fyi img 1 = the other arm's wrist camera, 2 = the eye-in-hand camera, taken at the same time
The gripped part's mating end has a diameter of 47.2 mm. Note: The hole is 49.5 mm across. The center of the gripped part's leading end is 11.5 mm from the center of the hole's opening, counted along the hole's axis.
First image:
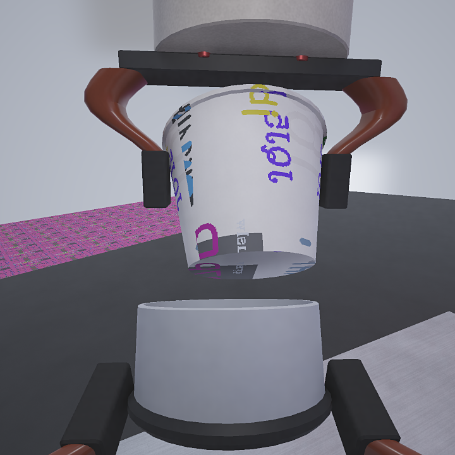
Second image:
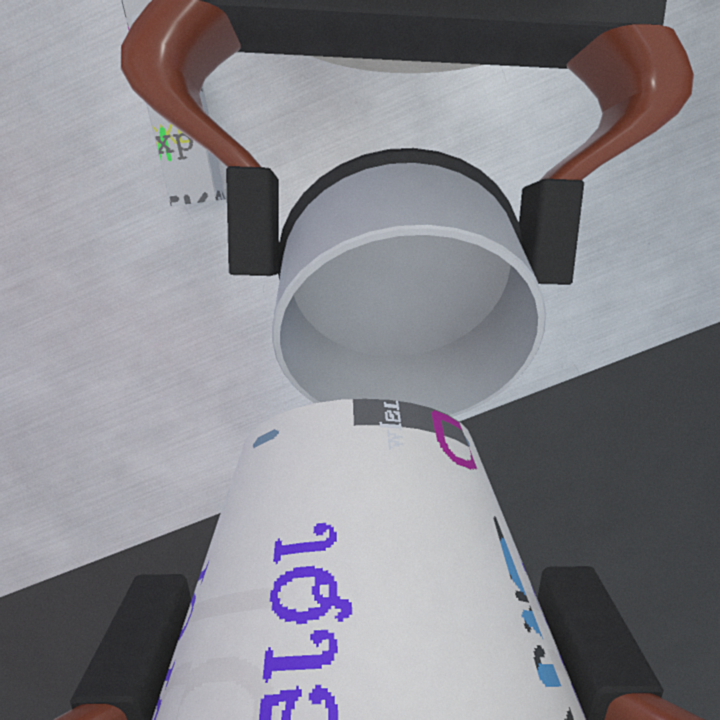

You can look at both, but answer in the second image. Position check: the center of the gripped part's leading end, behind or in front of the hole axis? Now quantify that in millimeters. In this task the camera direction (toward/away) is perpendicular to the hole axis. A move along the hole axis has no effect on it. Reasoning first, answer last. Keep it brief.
The second image: leading end at (358, 455), hole at (407, 346)
The first image: leading end at (251, 267), hole at (228, 302)
Let g be the gap along the axis, d the offset away from the second image's camera, and s the offset to the right in the second image
s ≈ -11.4 mm
In the second image it looks 21.4 mm out along the axis: 0.71 g + 0.71 d + 0.06 s = 21.4
In the first image it looks 12.5 mm out along the axis: 1.0 g + 0.05 d - 0.01 s = 12.5
Solving: g = 11.4 mm, d = 19.7 mm
So: Behind, 19.7 mm
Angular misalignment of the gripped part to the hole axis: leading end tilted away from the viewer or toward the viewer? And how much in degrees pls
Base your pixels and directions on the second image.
Toward, 9°
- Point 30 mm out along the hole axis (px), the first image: (226, 206)
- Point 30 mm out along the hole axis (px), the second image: (424, 485)
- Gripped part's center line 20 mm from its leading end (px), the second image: (361, 556)
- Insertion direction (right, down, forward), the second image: [-0.02, -0.72, 0.69]
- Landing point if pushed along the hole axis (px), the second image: (357, 412)
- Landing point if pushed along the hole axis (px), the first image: (252, 299)
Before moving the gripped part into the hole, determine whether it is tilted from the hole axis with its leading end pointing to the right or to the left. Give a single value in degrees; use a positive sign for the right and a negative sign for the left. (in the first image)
2
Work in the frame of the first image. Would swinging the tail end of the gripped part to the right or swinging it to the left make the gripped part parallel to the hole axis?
Right
